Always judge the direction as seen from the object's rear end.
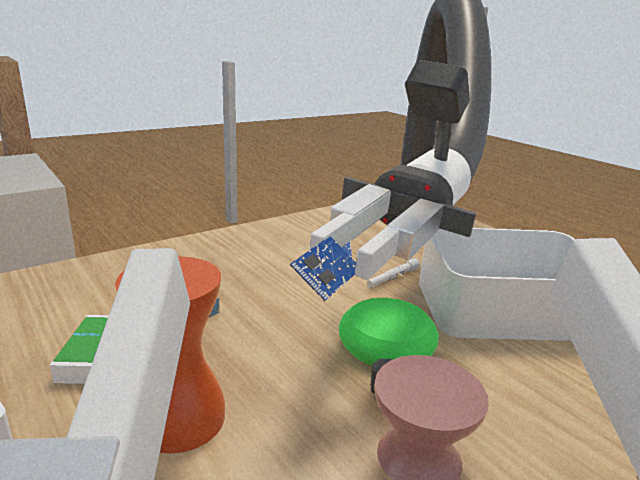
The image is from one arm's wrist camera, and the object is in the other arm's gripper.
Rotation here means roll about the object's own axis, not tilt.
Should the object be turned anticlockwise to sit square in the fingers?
no
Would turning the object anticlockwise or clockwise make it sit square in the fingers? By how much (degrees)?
clockwise, 31°
